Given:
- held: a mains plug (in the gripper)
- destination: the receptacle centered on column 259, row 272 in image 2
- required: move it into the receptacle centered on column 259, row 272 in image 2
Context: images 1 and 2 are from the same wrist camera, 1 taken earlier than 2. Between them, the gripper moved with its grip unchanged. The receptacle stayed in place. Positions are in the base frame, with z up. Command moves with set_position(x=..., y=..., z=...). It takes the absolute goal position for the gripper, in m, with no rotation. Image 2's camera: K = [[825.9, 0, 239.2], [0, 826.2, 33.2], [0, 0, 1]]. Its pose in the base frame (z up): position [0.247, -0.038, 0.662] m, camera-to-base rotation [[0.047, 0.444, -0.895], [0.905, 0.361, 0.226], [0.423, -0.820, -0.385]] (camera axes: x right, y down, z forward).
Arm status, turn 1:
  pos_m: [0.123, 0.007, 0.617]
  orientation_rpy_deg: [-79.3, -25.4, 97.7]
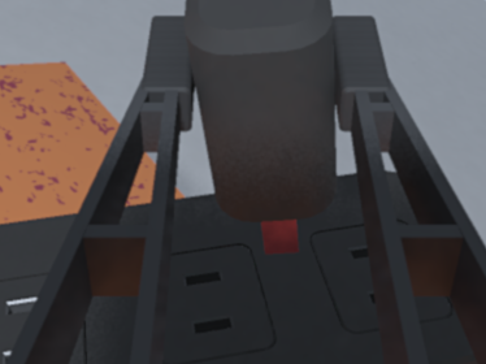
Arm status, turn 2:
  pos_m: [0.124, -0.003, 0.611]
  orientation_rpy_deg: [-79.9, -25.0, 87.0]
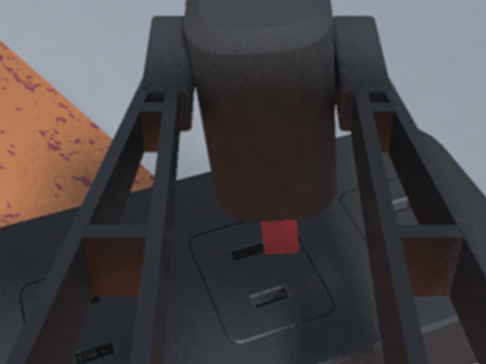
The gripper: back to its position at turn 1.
set_position(x=0.123, y=0.007, z=0.617)
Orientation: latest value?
[-79.9, -25.0, 87.0]
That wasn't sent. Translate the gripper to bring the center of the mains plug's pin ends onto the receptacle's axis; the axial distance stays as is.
set_position(x=0.120, y=-0.007, z=0.610)
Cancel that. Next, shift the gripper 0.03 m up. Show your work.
Now at [0.124, -0.003, 0.611]
Move by [0.000, 0.000, 0.030]
x: 0.124 + 0.000 = 0.124
y: -0.003 + 0.000 = -0.003
z: 0.611 + 0.030 = 0.641
Answer: set_position(x=0.124, y=-0.003, z=0.641)
